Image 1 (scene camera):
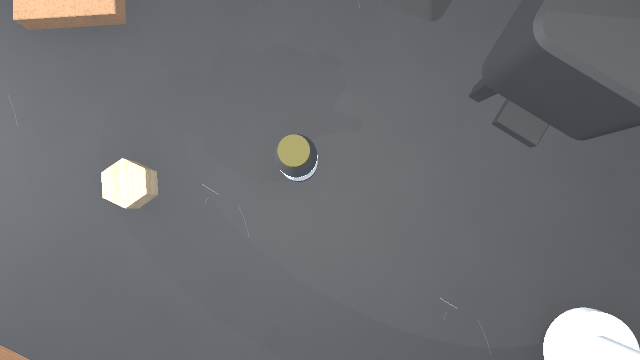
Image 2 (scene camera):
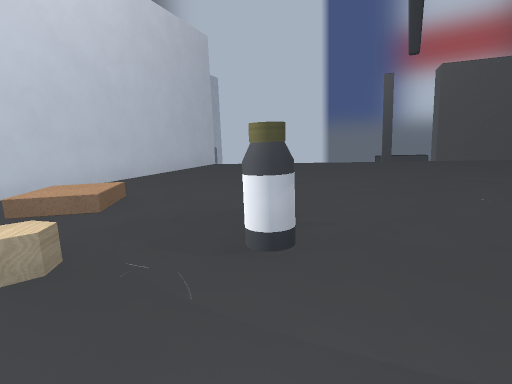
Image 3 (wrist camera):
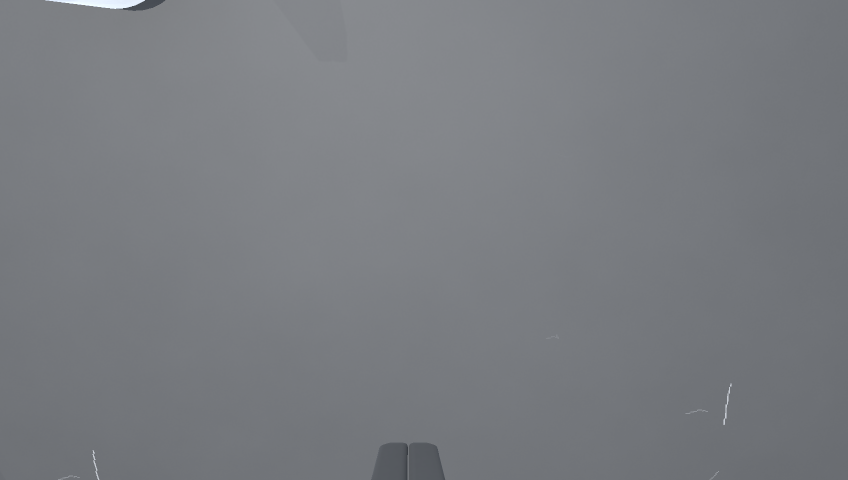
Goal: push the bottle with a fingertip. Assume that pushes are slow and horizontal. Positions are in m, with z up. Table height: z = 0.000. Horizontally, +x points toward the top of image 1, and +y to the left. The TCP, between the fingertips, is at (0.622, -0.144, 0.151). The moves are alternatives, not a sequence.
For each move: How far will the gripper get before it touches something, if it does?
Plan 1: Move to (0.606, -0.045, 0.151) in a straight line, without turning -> All the way
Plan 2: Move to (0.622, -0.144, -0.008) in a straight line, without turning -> About 0.152 m
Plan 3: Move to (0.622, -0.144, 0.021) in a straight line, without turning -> All the way
